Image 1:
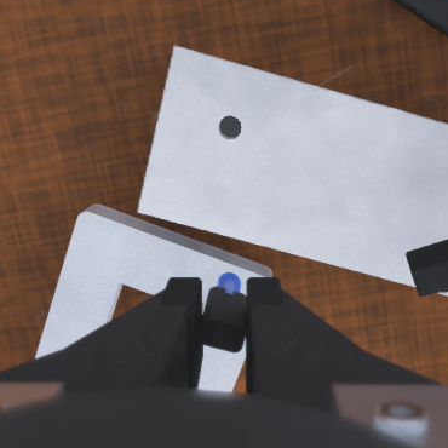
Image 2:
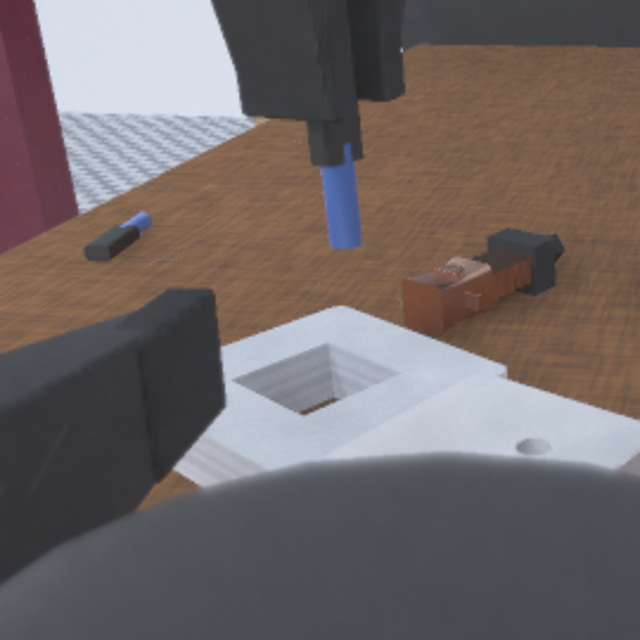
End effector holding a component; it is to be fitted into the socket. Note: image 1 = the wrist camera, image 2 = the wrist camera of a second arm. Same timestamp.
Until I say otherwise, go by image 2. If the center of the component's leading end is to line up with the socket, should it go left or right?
right
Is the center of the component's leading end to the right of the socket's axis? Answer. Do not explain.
no
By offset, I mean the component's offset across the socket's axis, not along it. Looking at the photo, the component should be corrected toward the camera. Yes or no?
Yes
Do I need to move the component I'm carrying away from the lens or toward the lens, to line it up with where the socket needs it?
I need to move it toward the lens.
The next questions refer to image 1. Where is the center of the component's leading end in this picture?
(229, 283)
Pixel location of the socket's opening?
(229, 127)
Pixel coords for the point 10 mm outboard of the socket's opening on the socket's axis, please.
(228, 130)
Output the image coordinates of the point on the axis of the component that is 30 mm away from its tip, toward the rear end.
(223, 326)
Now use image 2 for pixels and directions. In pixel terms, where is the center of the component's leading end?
(346, 244)
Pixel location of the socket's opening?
(533, 446)
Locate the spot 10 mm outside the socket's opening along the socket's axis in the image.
(531, 393)
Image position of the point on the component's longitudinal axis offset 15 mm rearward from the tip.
(336, 154)
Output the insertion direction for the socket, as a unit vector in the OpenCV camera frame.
[0.01, 0.91, 0.42]
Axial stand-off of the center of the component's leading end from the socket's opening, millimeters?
32.7 mm
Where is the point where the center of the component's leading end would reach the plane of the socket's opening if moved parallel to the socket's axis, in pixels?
(364, 419)
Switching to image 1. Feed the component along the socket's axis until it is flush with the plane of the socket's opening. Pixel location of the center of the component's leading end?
(233, 251)
